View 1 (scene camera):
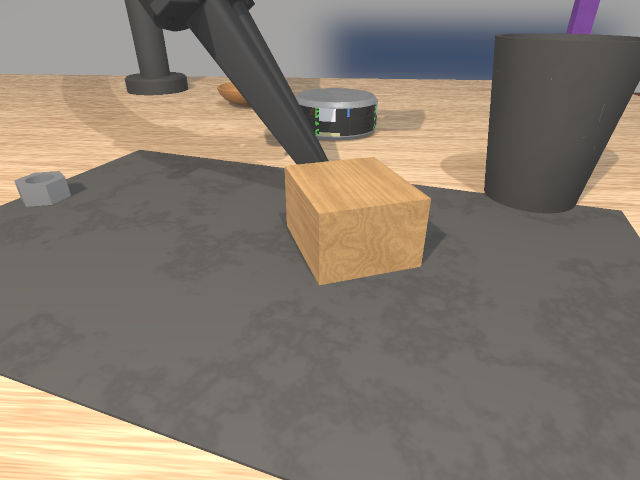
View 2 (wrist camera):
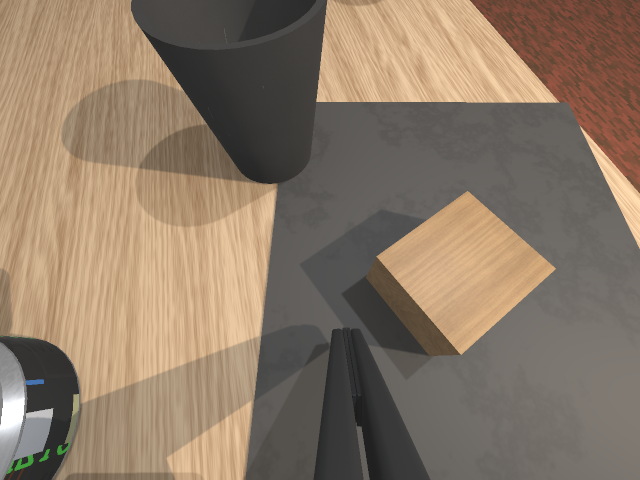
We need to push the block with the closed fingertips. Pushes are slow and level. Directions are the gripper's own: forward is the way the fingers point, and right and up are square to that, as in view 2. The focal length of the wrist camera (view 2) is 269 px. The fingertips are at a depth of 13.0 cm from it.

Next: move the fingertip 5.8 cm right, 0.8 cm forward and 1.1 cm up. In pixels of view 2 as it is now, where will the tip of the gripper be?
[461, 309]

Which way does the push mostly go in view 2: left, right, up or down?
right

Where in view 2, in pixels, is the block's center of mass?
[448, 273]

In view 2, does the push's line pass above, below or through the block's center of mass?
Below it

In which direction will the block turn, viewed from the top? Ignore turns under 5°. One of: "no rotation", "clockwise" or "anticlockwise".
anticlockwise

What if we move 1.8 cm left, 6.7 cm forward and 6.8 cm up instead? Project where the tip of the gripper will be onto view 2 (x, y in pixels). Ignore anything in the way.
[311, 192]

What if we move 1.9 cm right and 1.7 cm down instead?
[384, 369]
